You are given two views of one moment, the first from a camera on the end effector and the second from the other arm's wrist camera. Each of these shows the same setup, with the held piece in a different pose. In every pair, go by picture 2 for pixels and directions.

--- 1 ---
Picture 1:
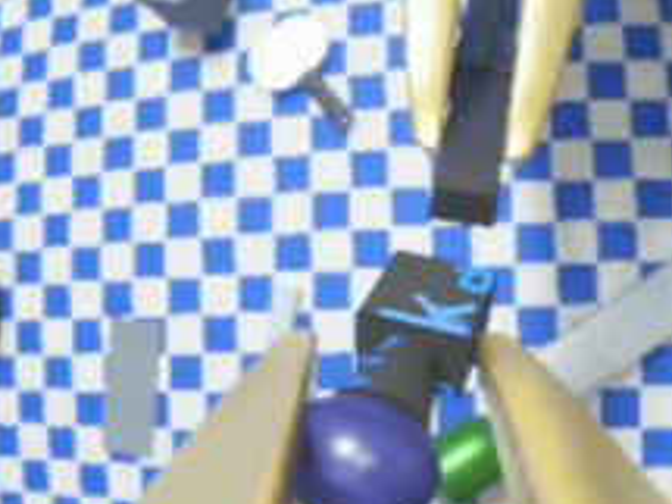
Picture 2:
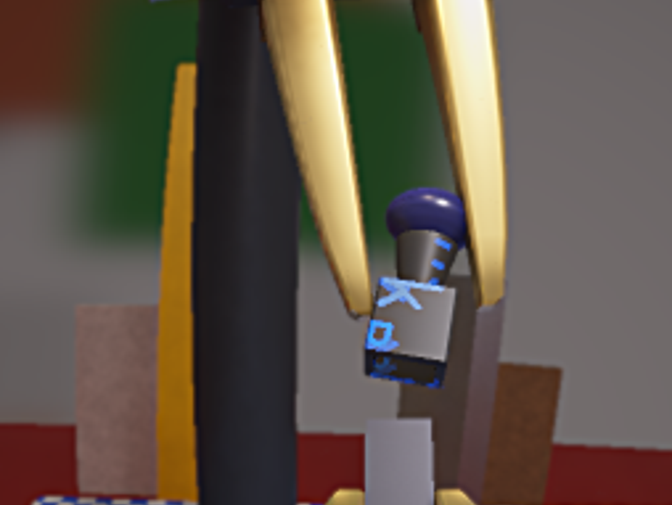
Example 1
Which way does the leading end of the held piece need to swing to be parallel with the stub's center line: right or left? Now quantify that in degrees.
10° right

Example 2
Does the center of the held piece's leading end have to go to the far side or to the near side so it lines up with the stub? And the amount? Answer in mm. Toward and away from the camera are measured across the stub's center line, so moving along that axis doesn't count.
5.0 mm to the near side
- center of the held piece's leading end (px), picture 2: (404, 369)
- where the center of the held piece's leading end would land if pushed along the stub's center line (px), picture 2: (405, 440)

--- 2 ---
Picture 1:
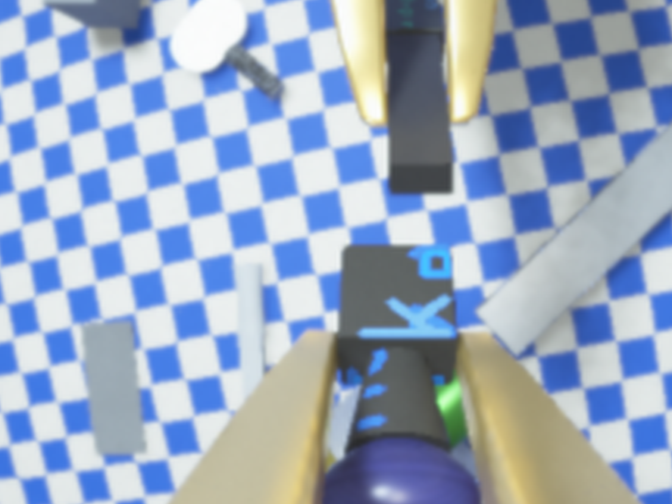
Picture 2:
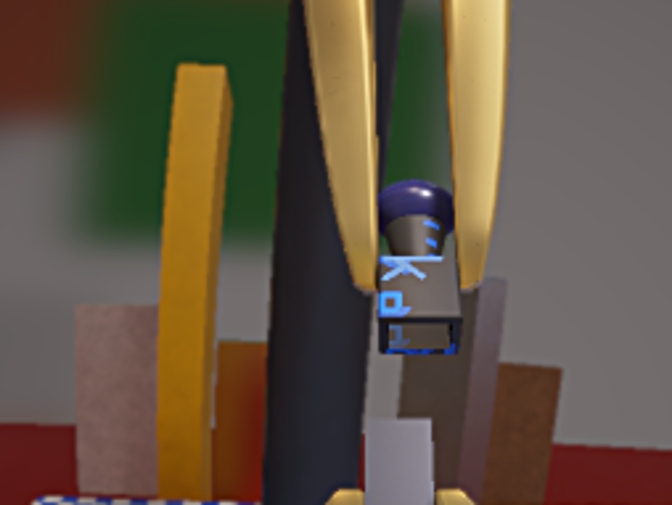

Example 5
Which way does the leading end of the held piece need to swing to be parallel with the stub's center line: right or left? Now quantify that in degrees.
0°

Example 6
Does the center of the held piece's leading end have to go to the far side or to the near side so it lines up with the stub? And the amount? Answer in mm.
1.5 mm to the near side
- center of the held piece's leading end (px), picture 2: (419, 337)
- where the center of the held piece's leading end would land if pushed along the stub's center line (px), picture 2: (422, 431)
